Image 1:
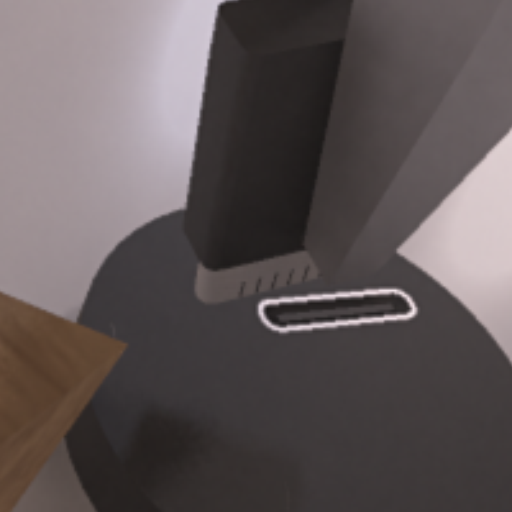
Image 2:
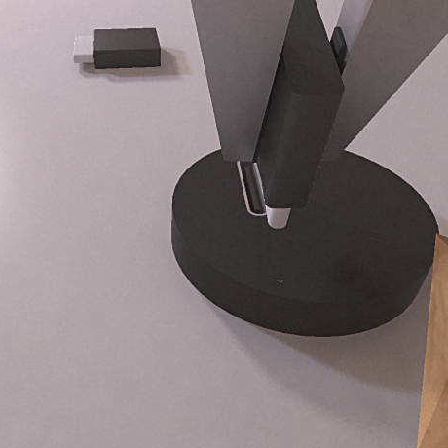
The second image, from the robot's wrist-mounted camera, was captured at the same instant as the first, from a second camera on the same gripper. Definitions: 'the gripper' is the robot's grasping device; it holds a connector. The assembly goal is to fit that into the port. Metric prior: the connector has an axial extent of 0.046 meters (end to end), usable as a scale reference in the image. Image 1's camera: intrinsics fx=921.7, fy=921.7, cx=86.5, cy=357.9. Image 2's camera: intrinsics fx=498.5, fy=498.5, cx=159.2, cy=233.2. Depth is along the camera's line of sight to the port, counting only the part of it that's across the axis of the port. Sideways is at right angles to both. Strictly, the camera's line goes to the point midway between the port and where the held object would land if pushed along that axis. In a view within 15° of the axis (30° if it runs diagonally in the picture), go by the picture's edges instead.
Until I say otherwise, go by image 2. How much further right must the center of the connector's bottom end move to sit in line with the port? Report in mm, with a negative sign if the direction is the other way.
-5.4
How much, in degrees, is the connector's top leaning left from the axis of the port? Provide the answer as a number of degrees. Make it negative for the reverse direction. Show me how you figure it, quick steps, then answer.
Tip at [270, 185]
30 mm back along its center line: [290, 101]
If it were straight, that would be at [288, 84]
The difference has a component of 3.6 px right
At about 4.31 px/mm, that's 3.6 / 4.31 = 0.8 mm
Its top leans asin(0.8 / 30) = 2° that way, so its tip points left
So: -2
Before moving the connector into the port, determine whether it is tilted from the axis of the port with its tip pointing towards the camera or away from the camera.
Away
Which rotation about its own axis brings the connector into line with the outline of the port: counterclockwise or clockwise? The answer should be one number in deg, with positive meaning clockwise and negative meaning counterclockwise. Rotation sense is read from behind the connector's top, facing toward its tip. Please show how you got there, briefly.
Across its tip, its midline runs from [262, 185] to [279, 185]
Matched to the port, that would run from [262, 185] to [279, 185]
So it's rolled about 0°
So: 0
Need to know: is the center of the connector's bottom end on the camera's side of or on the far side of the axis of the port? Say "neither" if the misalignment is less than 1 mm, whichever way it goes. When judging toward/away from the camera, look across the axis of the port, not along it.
Camera's side
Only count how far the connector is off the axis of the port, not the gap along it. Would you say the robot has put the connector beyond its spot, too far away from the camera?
No
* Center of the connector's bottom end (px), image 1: [287, 273]
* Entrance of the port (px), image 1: [339, 309]
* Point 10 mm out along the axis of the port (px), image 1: [368, 269]
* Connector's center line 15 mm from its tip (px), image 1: [309, 202]
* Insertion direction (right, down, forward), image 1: [-0.26, 0.60, 0.76]
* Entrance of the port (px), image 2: [252, 185]
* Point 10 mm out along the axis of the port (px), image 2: [256, 158]
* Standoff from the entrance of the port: 12.2 mm
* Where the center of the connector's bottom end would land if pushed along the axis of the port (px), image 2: [264, 219]
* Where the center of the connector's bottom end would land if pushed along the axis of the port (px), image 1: [255, 323]
